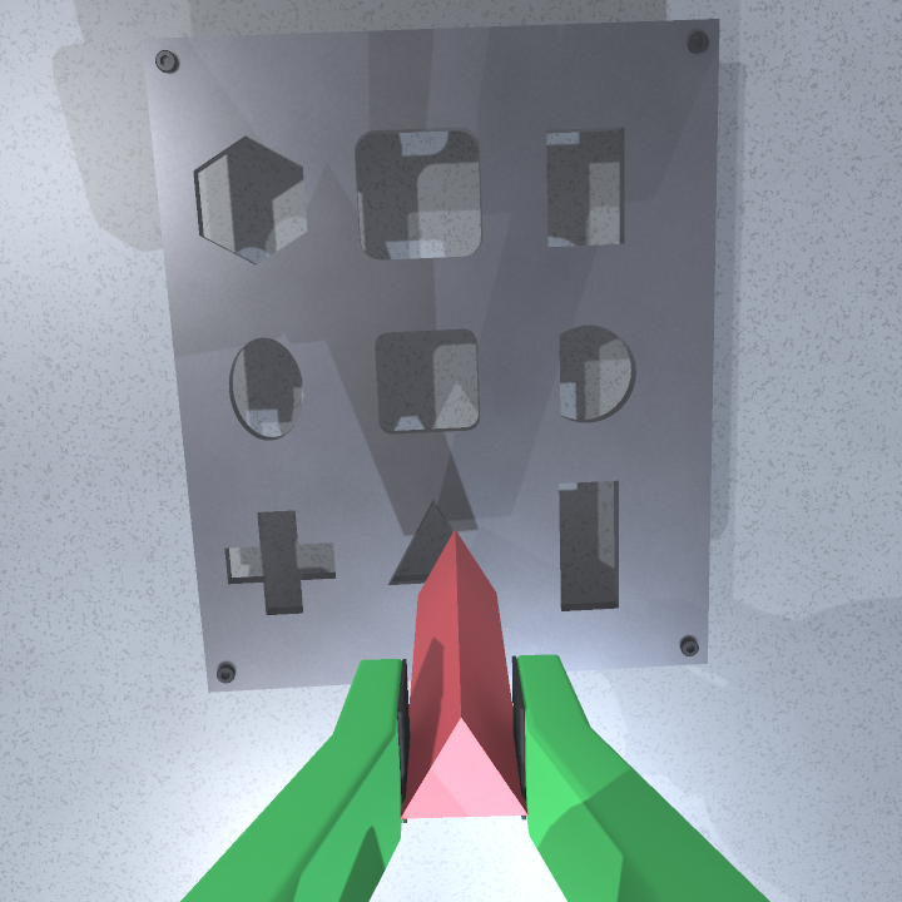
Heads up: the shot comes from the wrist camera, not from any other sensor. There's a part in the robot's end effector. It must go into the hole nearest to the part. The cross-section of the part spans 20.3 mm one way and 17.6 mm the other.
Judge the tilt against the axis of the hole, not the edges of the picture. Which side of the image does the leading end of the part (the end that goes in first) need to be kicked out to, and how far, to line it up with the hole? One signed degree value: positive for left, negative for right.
3°

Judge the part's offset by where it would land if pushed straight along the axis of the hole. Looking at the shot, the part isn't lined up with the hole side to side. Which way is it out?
Right

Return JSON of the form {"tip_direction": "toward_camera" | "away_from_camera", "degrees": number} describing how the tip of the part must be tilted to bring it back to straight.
{"tip_direction": "away_from_camera", "degrees": 2}

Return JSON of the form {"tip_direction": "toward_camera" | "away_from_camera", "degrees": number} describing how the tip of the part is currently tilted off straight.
{"tip_direction": "toward_camera", "degrees": 2}

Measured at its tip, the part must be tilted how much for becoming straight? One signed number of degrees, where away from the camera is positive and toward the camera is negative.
+2°
